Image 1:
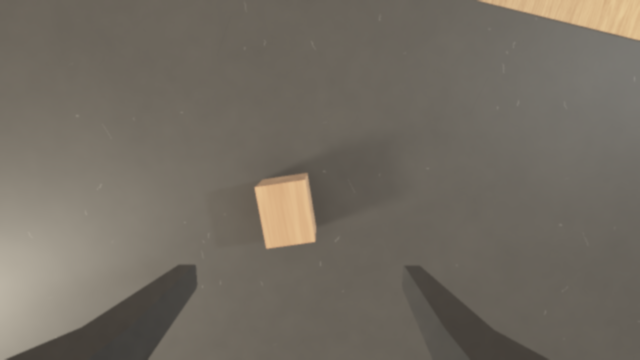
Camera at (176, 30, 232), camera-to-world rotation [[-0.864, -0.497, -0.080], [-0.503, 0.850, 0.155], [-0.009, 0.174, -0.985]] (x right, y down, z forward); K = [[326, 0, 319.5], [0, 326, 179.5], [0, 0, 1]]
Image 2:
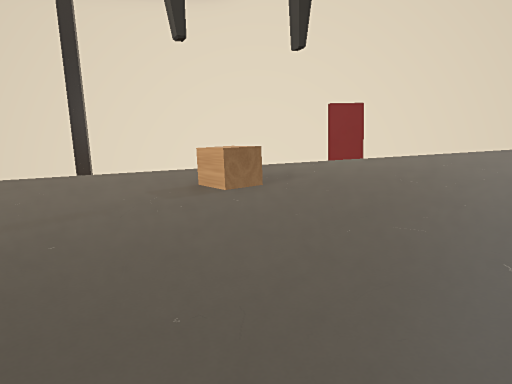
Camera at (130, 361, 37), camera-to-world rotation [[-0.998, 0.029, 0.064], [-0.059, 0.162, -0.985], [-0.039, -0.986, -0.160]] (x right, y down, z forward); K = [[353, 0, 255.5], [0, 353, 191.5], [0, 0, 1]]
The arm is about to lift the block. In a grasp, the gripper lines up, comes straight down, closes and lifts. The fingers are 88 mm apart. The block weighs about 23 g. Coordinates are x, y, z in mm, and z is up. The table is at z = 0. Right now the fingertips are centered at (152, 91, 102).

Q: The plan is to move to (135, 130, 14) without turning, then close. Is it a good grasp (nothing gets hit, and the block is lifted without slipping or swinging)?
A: No

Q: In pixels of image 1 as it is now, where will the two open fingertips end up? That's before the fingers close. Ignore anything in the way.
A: (240, 272) and (363, 273)
